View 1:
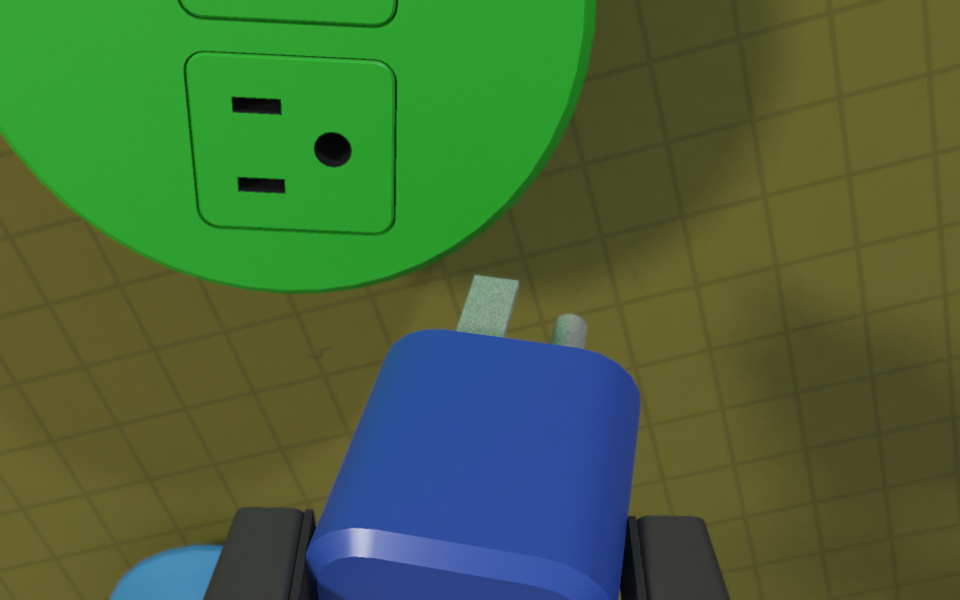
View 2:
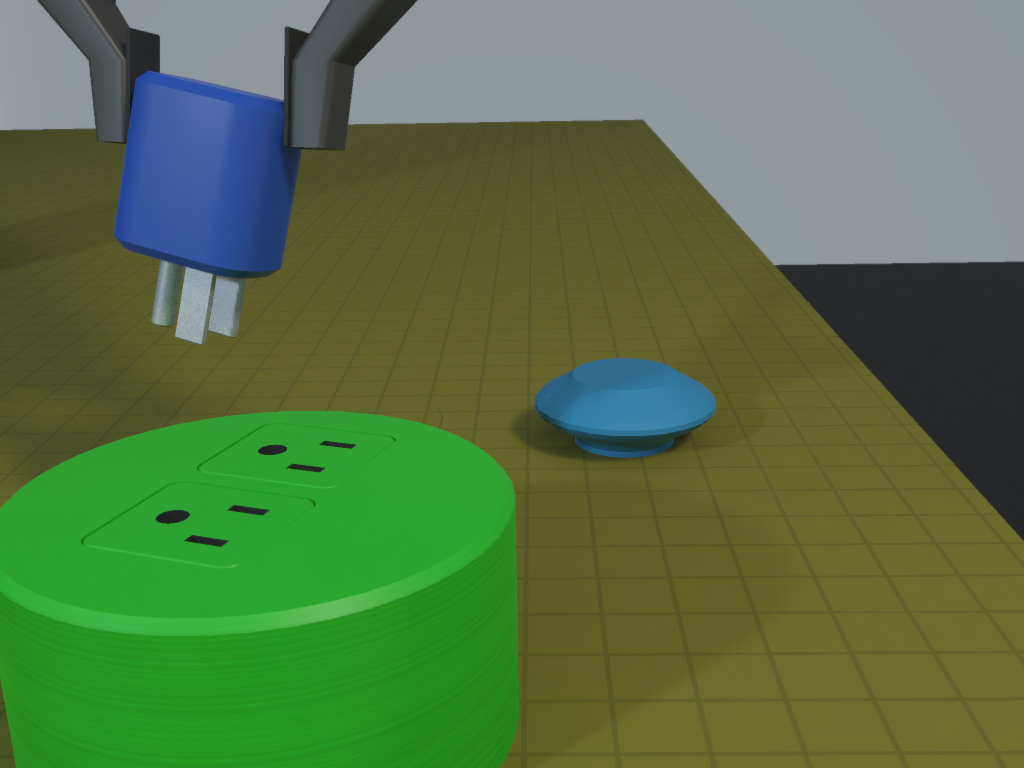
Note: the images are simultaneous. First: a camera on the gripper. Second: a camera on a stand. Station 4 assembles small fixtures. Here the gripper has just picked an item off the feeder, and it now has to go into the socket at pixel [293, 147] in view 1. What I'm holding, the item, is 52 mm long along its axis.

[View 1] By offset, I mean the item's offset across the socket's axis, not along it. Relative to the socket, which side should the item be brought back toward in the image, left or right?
Left
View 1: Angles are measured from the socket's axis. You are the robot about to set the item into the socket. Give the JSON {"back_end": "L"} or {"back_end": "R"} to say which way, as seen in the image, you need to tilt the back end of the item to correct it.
{"back_end": "R"}
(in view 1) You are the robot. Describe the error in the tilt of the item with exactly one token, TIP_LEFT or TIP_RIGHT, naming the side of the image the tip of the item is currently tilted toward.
TIP_RIGHT
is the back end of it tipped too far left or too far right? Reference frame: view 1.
left
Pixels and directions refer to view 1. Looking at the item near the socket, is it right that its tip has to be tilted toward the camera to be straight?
No
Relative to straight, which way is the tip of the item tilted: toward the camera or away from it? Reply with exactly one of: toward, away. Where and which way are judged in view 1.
toward
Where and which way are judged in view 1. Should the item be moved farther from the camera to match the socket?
No
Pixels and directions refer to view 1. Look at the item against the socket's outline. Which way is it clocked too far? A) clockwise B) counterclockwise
B
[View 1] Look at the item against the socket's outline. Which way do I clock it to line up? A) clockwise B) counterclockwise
A
